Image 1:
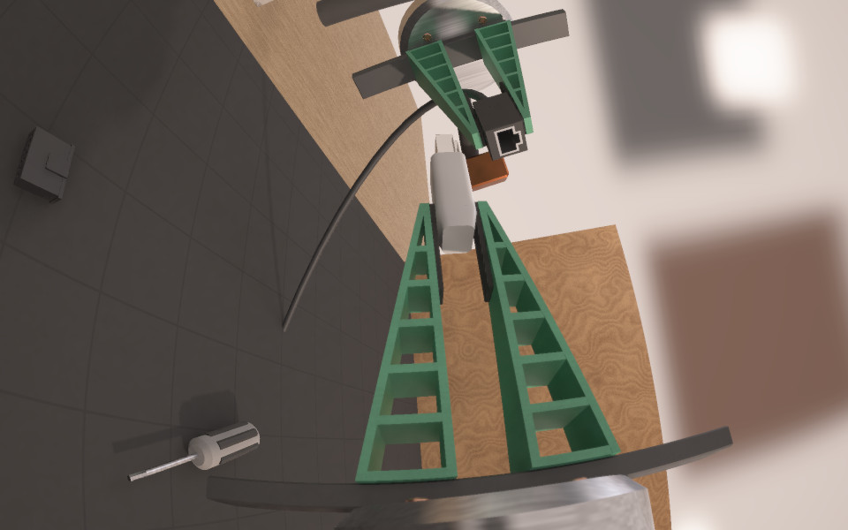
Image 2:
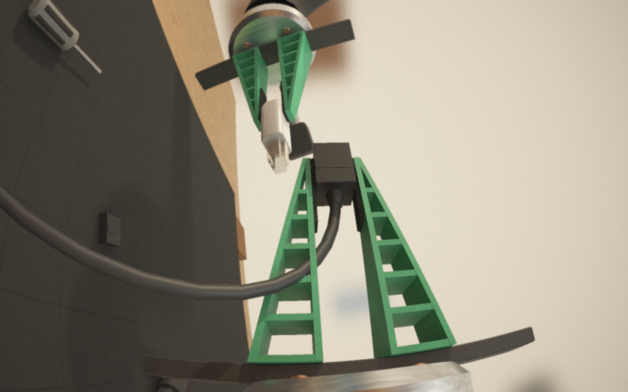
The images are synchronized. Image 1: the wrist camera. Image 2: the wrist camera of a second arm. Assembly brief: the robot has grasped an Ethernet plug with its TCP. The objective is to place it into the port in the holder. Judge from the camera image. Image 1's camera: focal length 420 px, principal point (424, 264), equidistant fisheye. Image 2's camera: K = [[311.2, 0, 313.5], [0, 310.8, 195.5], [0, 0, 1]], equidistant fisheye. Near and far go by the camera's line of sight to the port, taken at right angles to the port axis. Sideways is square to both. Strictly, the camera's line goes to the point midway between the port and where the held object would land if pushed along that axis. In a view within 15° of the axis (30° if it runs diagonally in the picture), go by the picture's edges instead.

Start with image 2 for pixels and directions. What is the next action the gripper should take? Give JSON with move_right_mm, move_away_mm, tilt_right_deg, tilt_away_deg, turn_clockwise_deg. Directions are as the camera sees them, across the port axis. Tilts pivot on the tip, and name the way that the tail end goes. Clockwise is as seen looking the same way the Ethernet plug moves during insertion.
{"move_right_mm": 26.0, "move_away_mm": -9.6, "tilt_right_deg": 4, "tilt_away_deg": 0, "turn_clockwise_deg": -18}
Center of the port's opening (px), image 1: (507, 141)
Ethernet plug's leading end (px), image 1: (443, 145)
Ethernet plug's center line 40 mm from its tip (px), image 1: (454, 218)
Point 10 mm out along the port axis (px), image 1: (513, 155)
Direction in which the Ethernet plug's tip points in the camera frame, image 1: [-0.06, -0.80, 0.59]
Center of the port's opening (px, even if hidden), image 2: (330, 155)
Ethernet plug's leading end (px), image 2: (277, 166)
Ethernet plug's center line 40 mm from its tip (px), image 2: (275, 117)
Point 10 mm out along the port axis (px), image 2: (328, 141)
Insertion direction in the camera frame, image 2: [0.05, 0.79, -0.61]
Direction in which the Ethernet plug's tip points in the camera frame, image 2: [0.12, 0.79, -0.61]
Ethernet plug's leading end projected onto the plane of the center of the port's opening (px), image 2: (277, 170)
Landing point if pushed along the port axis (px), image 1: (442, 140)
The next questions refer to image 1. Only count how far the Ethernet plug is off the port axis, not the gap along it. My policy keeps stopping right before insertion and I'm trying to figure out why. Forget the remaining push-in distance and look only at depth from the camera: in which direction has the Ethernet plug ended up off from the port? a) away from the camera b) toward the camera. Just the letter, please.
b
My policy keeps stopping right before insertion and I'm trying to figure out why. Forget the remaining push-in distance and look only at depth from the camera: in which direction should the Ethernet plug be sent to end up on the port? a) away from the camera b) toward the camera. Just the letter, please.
a
